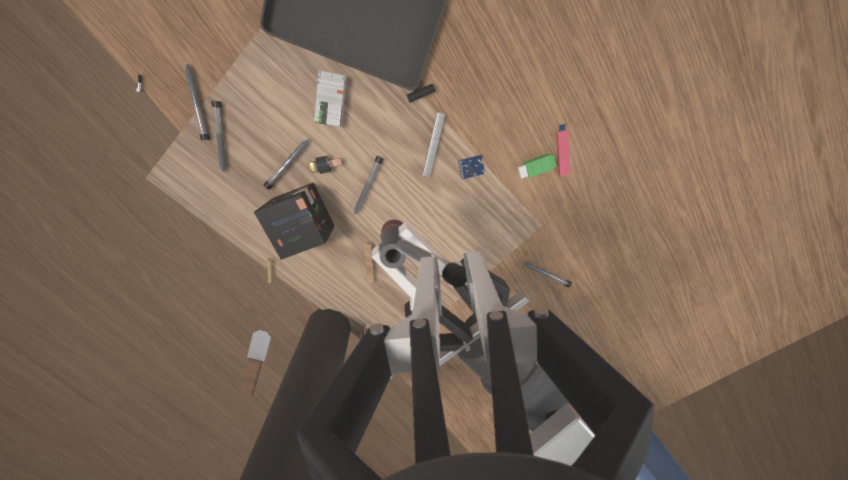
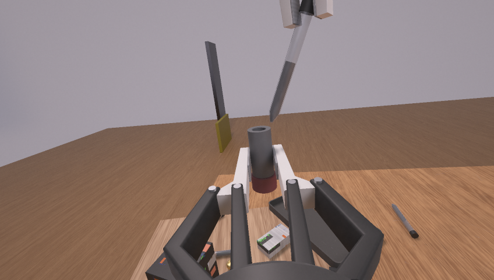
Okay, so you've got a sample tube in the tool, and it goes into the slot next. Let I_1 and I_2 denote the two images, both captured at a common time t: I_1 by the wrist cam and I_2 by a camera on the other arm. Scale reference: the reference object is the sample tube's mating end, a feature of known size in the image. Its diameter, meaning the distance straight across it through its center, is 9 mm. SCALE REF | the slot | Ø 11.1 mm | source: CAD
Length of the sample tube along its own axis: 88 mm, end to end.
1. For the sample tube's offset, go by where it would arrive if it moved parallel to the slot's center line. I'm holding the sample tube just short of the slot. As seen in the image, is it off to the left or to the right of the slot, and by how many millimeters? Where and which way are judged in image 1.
To the right, 3.8 mm

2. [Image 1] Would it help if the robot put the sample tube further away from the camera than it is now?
Yes

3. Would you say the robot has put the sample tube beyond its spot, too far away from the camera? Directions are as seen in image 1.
No

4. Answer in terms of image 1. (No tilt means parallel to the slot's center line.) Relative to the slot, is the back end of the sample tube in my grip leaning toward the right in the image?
Yes

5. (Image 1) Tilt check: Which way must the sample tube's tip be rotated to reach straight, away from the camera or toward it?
The tip must be rotated 11° toward the camera.

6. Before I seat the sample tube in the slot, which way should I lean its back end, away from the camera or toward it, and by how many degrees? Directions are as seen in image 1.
Away from the camera, by 11 degrees.
